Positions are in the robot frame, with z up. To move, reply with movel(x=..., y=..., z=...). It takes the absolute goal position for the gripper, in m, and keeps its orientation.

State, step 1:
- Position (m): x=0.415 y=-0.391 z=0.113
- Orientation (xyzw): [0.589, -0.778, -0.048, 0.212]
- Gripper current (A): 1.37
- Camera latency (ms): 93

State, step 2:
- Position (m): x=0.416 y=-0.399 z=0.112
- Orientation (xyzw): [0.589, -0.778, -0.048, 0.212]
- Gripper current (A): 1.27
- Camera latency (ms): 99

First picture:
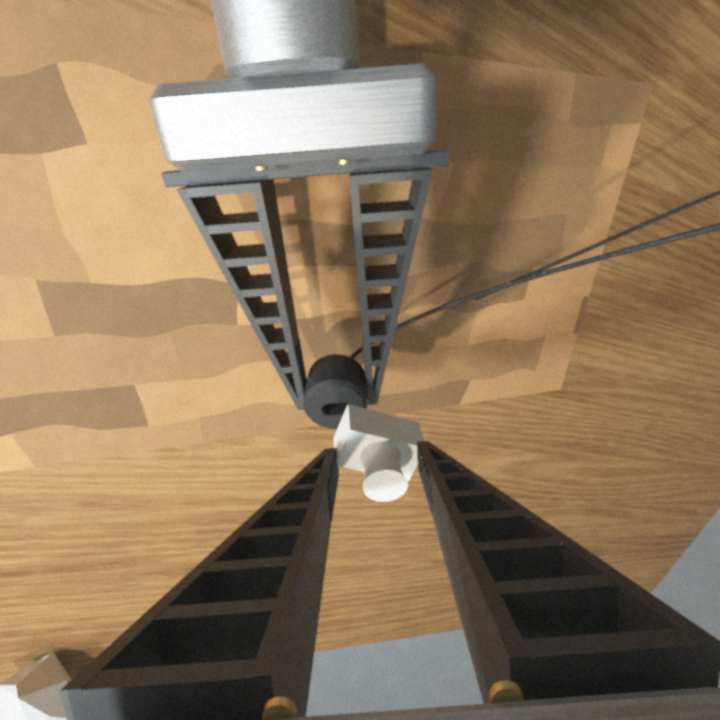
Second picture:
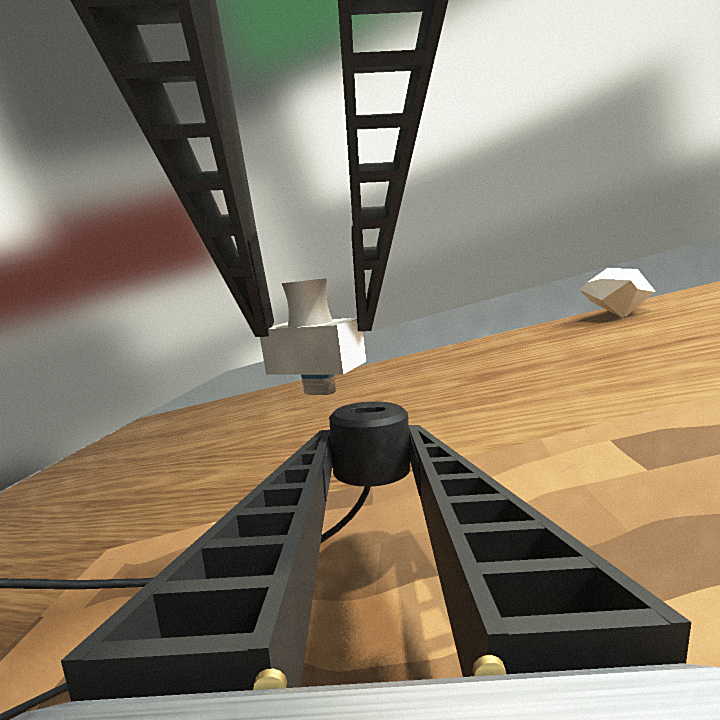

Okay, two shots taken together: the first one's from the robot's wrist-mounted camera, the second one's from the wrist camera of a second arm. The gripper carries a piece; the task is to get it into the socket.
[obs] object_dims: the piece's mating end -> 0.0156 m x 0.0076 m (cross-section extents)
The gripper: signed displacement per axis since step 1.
x=0.001 y=-0.008 z=-0.001
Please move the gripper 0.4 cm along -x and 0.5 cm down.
movel(x=0.412, y=-0.399, z=0.107)
